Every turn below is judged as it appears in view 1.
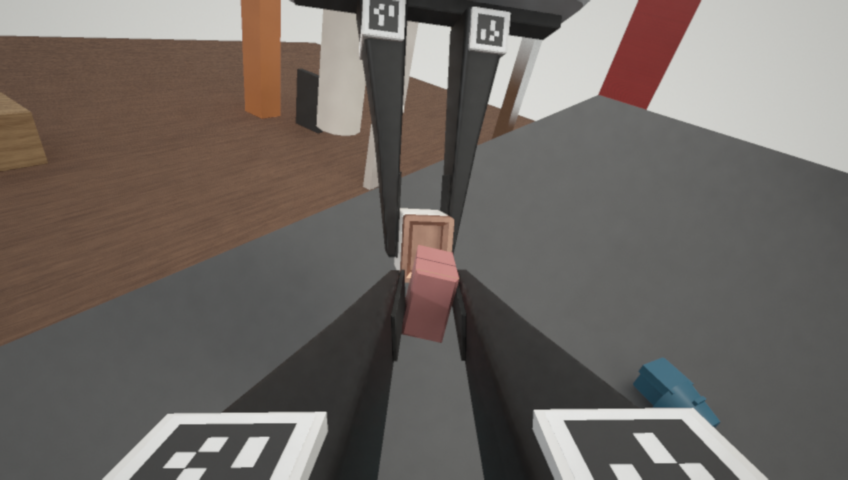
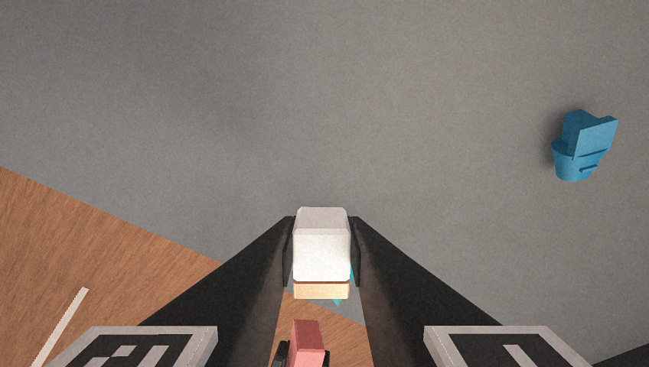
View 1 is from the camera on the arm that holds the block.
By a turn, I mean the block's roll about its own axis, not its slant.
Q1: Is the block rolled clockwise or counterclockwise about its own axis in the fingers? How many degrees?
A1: clockwise, 14°
